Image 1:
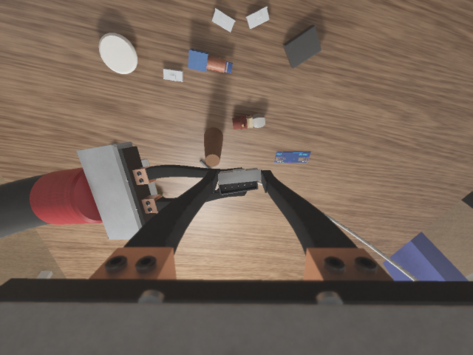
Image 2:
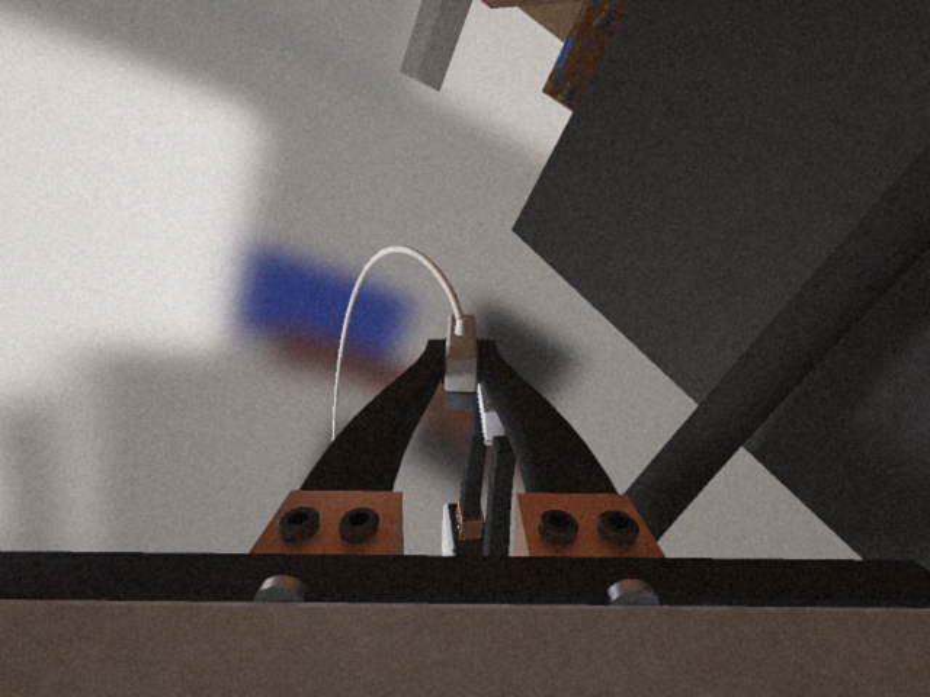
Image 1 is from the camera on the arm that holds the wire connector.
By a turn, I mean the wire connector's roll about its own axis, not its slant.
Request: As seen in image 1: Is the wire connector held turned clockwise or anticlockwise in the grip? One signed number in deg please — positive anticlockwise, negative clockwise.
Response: 5.6

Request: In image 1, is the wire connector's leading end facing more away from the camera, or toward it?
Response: Away

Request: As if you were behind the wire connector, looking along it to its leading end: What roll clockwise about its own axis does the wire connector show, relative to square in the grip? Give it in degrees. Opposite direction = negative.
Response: -5.6

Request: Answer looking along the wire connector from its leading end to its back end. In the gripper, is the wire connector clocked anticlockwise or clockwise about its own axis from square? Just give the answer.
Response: Clockwise
